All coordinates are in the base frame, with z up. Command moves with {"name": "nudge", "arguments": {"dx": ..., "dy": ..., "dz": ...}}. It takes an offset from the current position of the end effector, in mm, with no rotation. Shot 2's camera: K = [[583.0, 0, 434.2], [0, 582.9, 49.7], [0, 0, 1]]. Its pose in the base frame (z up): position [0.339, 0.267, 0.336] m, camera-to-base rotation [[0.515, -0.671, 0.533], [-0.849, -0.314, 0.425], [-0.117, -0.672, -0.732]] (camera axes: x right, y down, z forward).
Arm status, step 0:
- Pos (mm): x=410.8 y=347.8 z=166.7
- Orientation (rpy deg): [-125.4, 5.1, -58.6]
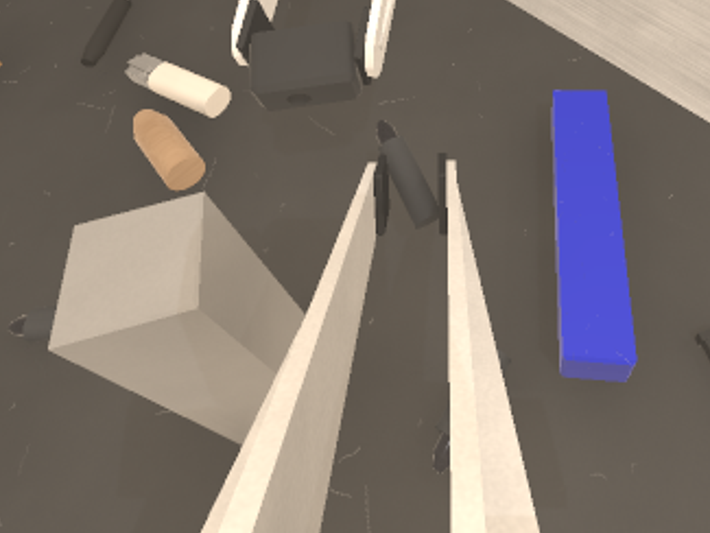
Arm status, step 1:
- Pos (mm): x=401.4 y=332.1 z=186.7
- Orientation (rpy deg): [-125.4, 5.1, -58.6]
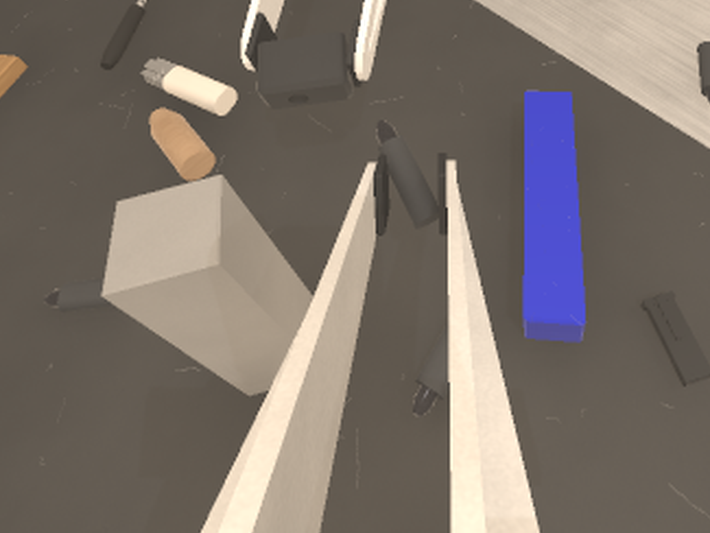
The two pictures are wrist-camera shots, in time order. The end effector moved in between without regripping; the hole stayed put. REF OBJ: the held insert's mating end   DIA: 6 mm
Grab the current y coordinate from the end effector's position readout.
332.1
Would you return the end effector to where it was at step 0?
{"name": "nudge", "arguments": {"dx": 9.4, "dy": 15.7, "dz": -20.0}}
